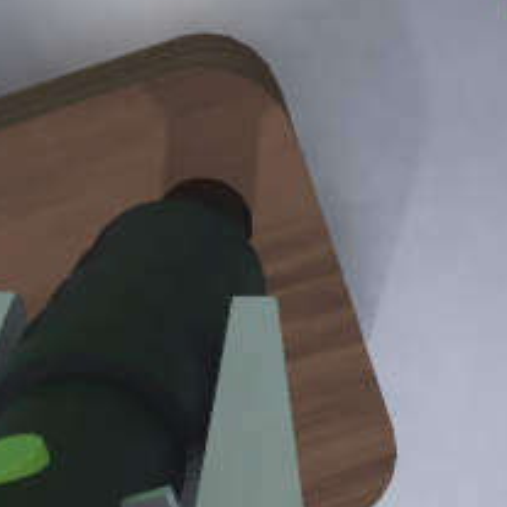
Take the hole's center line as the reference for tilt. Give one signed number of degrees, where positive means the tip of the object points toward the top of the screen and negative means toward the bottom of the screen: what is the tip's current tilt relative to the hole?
2
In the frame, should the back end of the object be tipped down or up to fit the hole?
up
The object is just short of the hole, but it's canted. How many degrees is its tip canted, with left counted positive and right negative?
-7°
